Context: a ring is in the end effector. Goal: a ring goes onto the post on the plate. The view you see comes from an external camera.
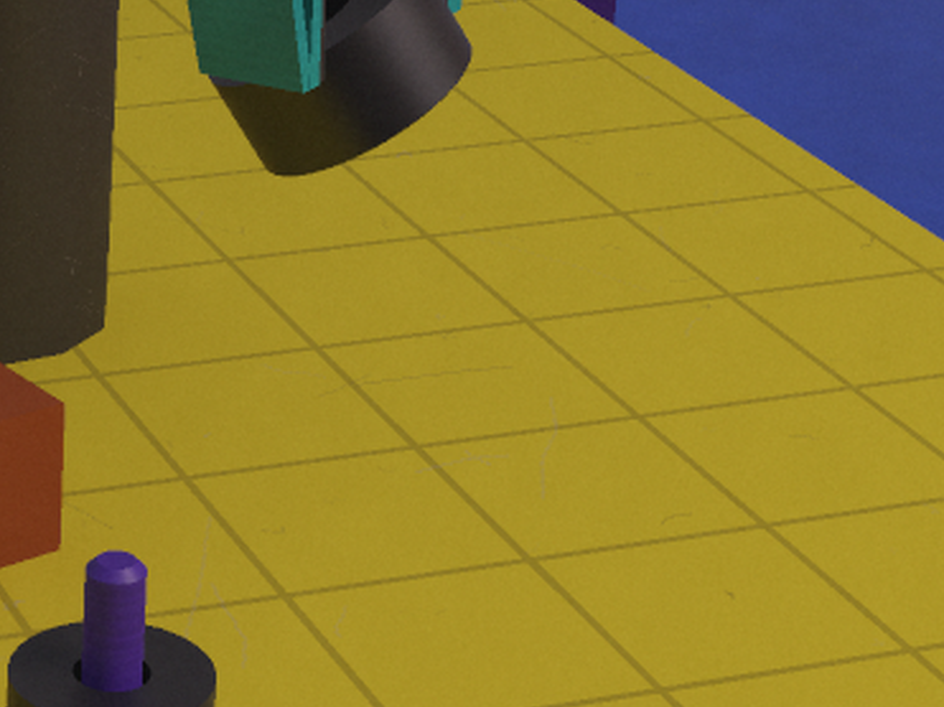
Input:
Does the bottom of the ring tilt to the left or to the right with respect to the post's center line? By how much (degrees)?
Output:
32.9 degrees right
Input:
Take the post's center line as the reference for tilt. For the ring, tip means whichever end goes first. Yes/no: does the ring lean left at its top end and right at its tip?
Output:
yes
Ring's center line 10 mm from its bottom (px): [333, 51]
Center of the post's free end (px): [116, 559]
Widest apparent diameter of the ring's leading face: 239 px
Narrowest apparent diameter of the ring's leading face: 78 px
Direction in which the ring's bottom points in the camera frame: [0.54, 0.77, 0.32]
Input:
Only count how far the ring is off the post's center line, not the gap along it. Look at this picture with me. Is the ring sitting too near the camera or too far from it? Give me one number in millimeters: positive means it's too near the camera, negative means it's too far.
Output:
+12.3 mm
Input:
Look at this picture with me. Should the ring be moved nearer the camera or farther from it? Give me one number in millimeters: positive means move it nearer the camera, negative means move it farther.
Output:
-12.3 mm
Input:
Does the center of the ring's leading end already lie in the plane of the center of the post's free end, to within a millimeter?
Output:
No
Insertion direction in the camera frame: [0.00, 0.90, 0.44]
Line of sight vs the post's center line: 61.6 degrees
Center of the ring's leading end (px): [367, 106]
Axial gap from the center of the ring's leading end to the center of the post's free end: 84.3 mm
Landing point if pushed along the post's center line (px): [329, 610]
